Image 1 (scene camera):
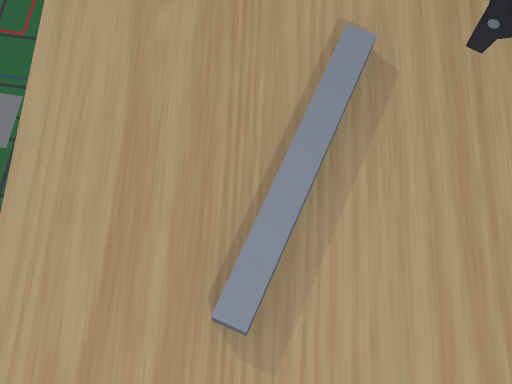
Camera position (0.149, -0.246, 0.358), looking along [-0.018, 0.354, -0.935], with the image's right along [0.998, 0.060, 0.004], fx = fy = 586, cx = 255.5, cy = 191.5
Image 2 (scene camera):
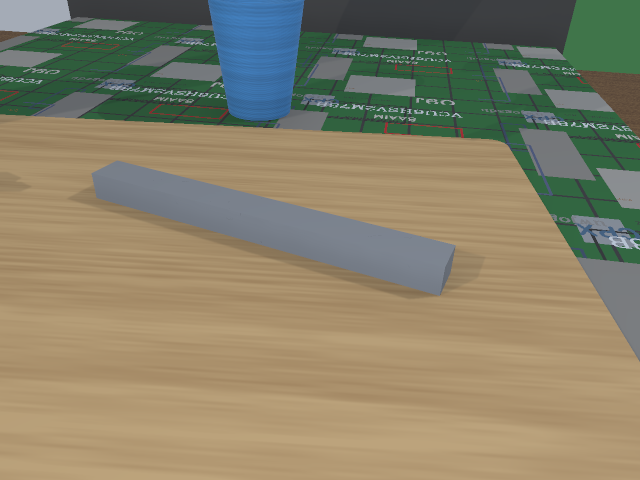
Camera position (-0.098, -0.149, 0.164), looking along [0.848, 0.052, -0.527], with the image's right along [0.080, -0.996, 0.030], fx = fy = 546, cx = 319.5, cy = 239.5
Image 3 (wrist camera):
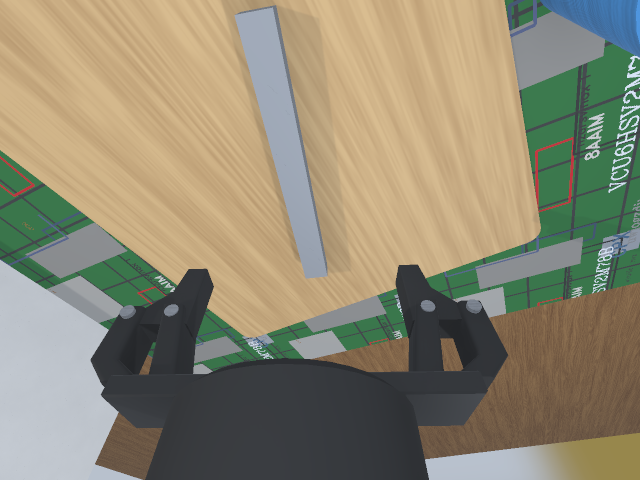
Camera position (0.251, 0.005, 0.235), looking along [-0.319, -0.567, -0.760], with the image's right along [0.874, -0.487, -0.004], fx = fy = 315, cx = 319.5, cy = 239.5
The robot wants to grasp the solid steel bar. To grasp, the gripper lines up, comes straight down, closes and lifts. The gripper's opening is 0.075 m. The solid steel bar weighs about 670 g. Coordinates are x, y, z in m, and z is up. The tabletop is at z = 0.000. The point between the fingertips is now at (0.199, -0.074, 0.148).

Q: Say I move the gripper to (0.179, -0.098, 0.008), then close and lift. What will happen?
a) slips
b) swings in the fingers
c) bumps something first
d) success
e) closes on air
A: d
